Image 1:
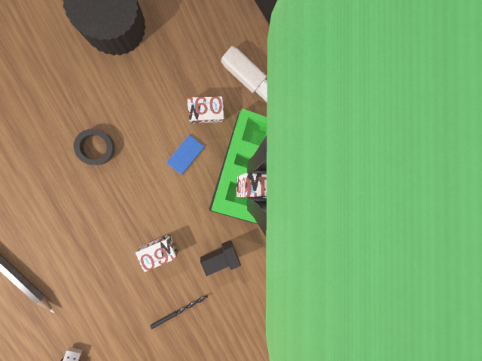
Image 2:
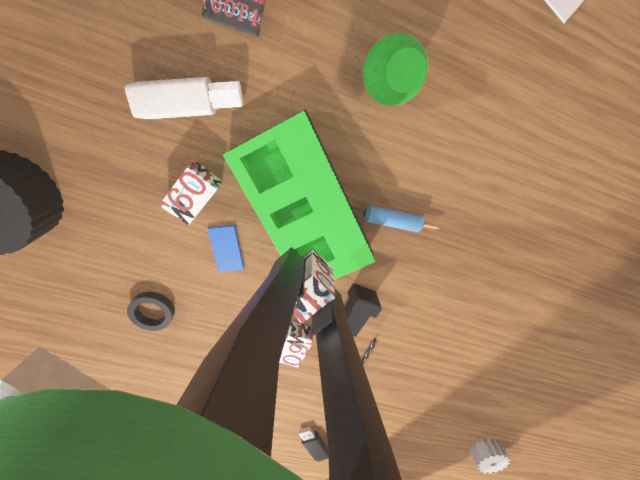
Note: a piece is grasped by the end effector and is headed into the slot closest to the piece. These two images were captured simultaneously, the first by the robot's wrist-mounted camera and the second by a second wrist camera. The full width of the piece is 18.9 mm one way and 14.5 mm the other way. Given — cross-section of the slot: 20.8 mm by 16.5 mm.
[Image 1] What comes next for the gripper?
Turn the piece 16° clockwise, as seen from its back end. Move the piece 0.0014 m left and 0.0042 m down in the image. Then guide it straight in.
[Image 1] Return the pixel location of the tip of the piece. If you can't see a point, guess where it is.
(249, 187)
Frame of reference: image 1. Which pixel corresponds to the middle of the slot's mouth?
(239, 193)
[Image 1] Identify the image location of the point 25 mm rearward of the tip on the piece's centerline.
(258, 185)
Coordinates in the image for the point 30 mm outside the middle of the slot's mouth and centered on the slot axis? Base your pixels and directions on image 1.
(247, 192)
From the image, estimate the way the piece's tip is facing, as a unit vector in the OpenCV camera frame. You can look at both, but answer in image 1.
[-0.18, 0.07, 0.98]
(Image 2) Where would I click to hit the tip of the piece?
(309, 269)
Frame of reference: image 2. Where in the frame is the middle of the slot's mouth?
(313, 254)
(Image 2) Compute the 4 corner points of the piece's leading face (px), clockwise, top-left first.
(287, 271), (313, 249), (330, 267), (305, 288)
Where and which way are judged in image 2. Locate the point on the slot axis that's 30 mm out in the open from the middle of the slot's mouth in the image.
(312, 277)
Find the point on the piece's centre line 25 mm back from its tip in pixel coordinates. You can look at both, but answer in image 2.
(307, 294)
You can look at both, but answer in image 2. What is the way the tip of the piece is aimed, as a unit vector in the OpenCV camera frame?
[0.02, -0.35, 0.94]
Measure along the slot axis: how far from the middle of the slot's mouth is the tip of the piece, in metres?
0.0292 m
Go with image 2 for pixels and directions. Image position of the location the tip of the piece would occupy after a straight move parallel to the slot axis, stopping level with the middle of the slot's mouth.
(310, 248)
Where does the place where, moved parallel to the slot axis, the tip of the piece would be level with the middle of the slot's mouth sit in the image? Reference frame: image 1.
(240, 188)
